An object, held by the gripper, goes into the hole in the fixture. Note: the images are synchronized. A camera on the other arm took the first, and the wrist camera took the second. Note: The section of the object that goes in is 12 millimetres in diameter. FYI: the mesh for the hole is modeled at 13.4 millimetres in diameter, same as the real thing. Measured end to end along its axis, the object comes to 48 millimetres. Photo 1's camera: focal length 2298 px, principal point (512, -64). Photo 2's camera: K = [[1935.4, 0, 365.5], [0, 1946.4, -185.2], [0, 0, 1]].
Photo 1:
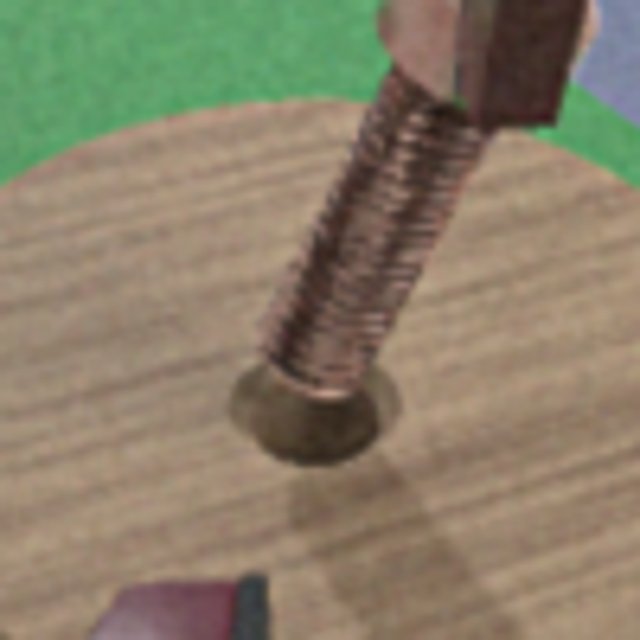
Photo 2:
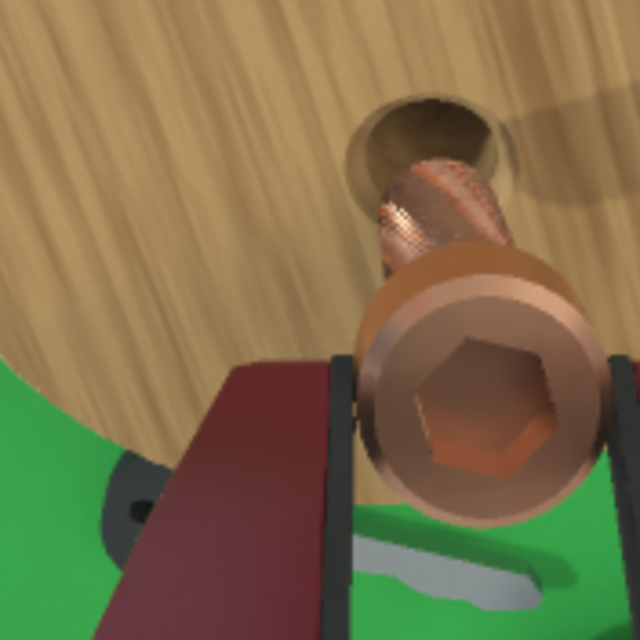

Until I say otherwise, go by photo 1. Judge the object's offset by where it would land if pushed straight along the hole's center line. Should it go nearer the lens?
No
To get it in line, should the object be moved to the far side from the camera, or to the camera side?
To the far side from the camera, 0.6 mm.
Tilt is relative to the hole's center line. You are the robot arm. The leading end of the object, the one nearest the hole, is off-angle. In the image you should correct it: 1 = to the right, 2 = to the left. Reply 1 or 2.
1
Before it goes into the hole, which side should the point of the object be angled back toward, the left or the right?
It should be angled back toward the right.
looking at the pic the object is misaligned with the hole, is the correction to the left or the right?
to the right
